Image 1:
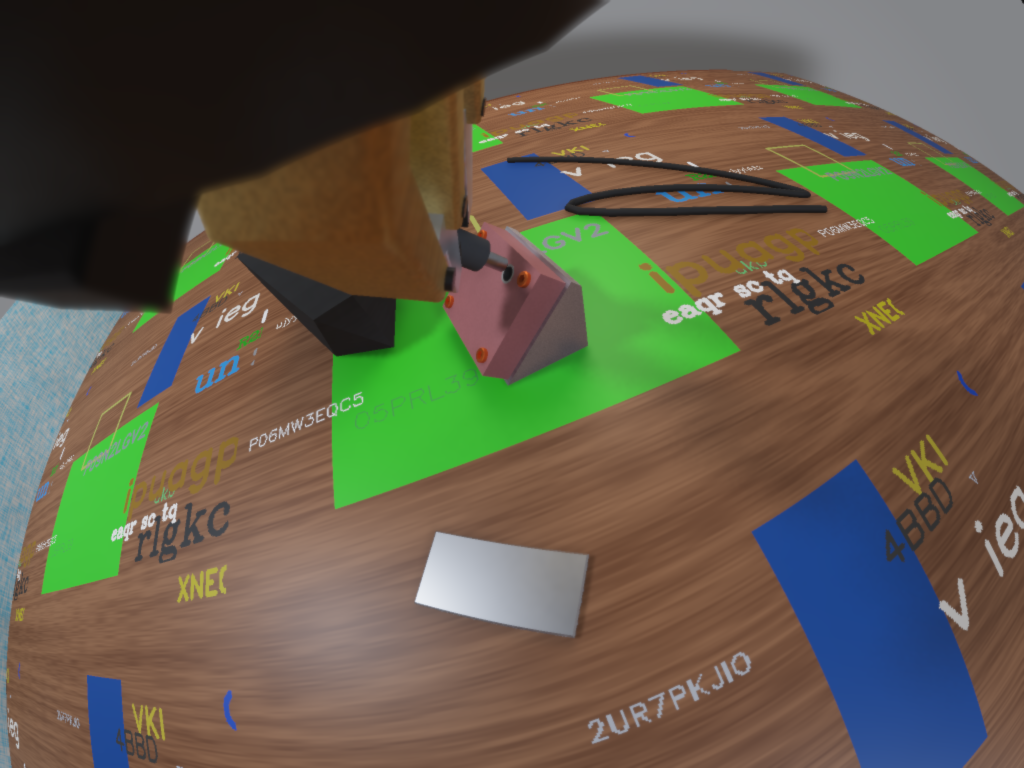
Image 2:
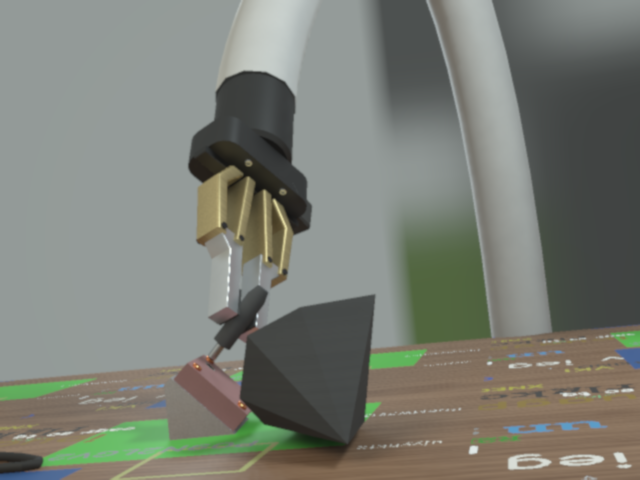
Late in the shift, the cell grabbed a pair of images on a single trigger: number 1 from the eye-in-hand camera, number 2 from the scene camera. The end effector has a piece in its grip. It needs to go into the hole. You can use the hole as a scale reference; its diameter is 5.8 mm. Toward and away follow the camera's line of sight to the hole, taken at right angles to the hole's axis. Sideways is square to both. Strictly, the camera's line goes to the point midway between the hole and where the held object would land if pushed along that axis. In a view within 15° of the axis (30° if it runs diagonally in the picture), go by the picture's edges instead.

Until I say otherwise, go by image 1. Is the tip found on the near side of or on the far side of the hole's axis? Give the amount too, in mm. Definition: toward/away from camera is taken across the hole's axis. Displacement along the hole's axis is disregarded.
1.9 mm to the near side
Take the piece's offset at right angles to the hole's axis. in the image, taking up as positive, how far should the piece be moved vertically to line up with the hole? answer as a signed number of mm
-2.5 mm
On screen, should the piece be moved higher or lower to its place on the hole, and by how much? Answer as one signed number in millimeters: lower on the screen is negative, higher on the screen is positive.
-2.5 mm
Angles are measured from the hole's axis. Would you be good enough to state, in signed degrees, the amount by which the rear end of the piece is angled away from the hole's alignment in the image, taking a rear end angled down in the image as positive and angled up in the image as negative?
-3°
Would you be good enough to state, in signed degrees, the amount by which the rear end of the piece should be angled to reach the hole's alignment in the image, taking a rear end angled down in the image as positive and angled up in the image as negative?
+3°
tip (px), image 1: [504, 265]
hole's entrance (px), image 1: [507, 273]
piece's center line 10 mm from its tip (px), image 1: [482, 256]
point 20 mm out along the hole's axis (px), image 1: [461, 258]
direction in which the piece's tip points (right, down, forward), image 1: [0.77, 0.15, 0.62]
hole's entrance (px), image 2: [210, 366]
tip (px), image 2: [210, 358]
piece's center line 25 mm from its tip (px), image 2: [235, 325]
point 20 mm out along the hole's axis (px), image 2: [231, 341]
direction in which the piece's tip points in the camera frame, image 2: [-0.60, 0.80, 0.03]
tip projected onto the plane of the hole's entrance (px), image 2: [206, 363]
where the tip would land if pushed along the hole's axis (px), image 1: [512, 268]
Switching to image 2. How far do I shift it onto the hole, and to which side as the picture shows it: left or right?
2.9 mm to the right
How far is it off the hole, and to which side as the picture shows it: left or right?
2.9 mm to the left
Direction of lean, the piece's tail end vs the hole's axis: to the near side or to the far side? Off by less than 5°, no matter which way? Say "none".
none
